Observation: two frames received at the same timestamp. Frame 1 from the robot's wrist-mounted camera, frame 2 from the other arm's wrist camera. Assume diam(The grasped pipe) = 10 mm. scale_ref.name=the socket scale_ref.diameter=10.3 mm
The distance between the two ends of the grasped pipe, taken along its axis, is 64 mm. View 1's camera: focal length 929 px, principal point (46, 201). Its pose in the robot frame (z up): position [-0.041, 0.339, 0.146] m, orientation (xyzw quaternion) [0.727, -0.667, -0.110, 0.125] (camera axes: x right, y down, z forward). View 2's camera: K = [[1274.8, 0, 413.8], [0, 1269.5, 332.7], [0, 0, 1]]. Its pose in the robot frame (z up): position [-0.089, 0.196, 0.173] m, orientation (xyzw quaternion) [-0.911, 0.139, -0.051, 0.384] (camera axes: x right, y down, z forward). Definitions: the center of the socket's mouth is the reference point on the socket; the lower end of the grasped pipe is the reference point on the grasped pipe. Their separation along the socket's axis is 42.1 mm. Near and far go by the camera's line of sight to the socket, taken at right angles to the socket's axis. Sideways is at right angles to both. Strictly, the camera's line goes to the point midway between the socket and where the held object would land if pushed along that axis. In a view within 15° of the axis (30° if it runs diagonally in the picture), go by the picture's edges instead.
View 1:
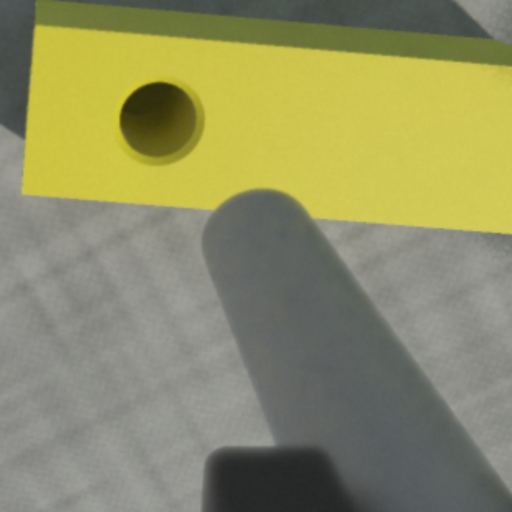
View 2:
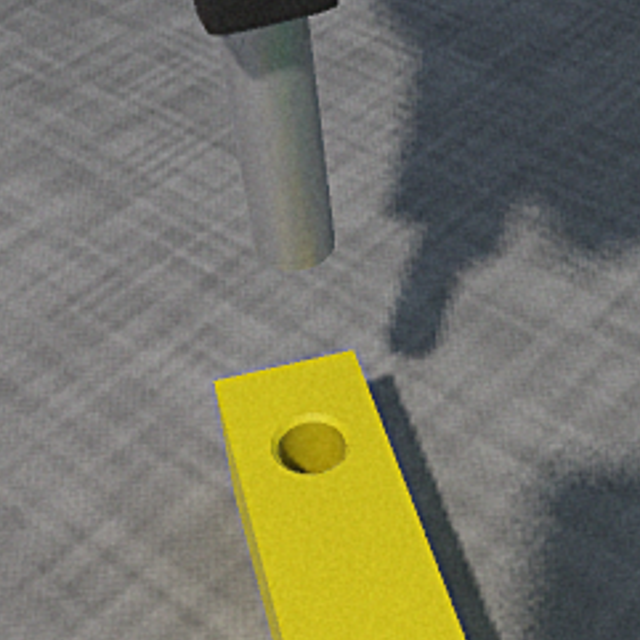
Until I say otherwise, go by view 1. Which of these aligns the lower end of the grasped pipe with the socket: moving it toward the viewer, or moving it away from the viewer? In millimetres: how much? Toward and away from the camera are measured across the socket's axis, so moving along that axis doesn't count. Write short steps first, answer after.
View 1: tip at (257, 241), socket at (158, 121)
View 2: tip at (295, 244), socket at (311, 443)
Let g be the gap along the axis, d the offset away from view 1's camera, and s the offset to the right in view 1
s ≈ 3.1 mm
In view 1 it looks 13.4 mm out along the axis: 0.27 g + 0.96 d - 0.04 s = 13.4
In view 2 it looks 24.9 mm out along the axis: 0.66 g - 0.52 d - 0.54 s = 24.9
Solving: g = 42.0 mm, d = 2.3 mm
Final answer: toward, 2.3 mm
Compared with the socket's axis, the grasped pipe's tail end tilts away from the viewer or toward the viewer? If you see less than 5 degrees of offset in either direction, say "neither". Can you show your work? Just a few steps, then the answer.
Tip at (257, 241)
30 mm back along its center line: (368, 445)
If it were straight, that would be at (372, 430)
The difference has a component of 11.9 px away from the viewer
At about 14.44 px/mm, that's 11.9 / 14.44 = 0.8 mm
Its tail end leans asin(0.8 / 30) = 2° that way, so its tip points toward the viewer
Final answer: neither
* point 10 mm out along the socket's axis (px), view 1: (168, 142)
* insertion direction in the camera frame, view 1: [-0.01, -0.33, 0.94]
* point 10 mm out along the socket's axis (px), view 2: (306, 398)
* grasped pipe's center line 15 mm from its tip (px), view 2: (280, 147)
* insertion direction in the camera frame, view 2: [0.01, 0.71, 0.70]
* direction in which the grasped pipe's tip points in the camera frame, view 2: [0.05, 0.71, 0.71]
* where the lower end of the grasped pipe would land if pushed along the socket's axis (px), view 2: (318, 461)
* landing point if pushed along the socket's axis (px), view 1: (186, 123)
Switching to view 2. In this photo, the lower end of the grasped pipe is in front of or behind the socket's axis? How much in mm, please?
in front, 3.7 mm
